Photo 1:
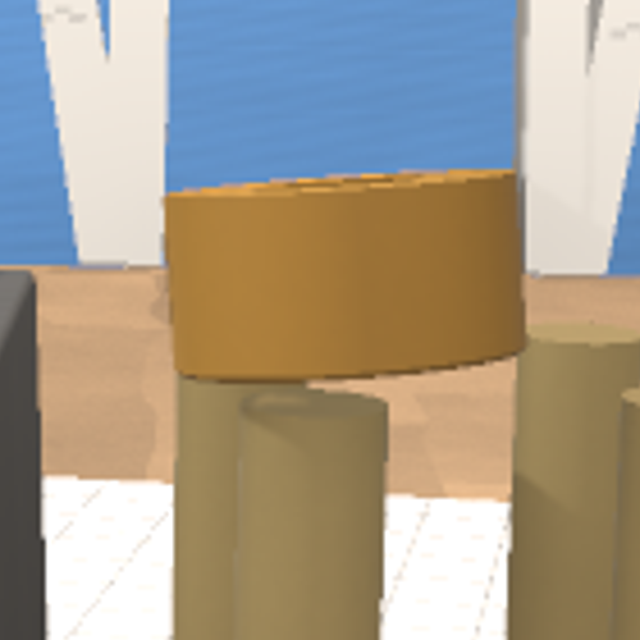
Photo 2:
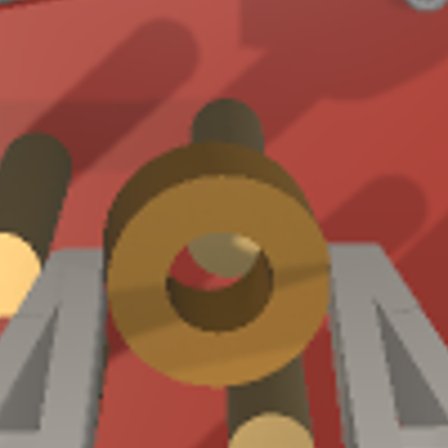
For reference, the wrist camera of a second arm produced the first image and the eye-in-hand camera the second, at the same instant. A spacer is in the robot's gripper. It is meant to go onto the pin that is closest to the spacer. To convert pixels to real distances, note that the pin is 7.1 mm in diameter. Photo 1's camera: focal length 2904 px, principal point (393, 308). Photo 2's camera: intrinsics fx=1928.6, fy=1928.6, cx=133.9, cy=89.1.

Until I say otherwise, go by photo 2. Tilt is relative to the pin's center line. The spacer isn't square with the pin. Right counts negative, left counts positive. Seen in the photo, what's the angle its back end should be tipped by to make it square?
5°
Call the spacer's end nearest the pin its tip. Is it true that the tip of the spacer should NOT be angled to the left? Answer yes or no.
yes
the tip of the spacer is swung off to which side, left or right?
left
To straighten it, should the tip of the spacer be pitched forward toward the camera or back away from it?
The tip should be pitched back away from the camera.
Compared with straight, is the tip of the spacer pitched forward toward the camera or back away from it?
The tip is pitched forward toward the camera.
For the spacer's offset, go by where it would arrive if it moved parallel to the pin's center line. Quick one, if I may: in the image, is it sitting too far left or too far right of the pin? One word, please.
left
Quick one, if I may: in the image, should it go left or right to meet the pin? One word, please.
right
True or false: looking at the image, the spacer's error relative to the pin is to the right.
False
